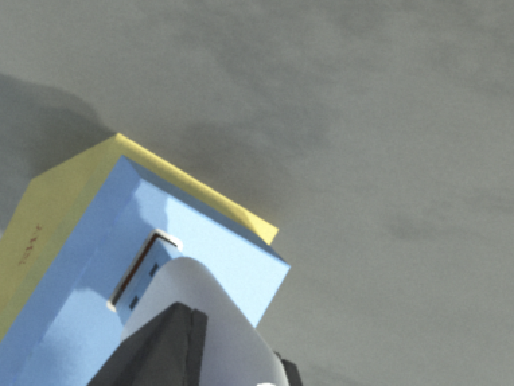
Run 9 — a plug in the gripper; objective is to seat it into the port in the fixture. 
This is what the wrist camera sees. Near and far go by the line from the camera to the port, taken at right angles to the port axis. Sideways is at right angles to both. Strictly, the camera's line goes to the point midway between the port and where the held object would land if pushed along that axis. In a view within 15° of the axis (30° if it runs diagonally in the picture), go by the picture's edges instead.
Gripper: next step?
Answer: It's lined up and straight, so guide it straight in.
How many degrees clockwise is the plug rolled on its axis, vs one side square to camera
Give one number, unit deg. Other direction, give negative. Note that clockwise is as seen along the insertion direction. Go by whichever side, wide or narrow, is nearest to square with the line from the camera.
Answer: -26.6
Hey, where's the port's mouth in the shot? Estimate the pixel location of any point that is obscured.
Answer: (145, 274)
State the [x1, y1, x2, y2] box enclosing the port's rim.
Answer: [109, 231, 179, 317]
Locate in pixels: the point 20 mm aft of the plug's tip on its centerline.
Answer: (181, 336)
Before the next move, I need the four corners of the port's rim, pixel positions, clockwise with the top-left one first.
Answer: (154, 231), (179, 245), (135, 317), (109, 304)
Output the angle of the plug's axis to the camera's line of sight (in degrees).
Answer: 25.9
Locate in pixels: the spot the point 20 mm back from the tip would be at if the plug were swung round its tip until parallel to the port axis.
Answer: (181, 336)
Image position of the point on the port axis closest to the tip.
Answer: (146, 277)
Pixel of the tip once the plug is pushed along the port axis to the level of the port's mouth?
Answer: (145, 274)
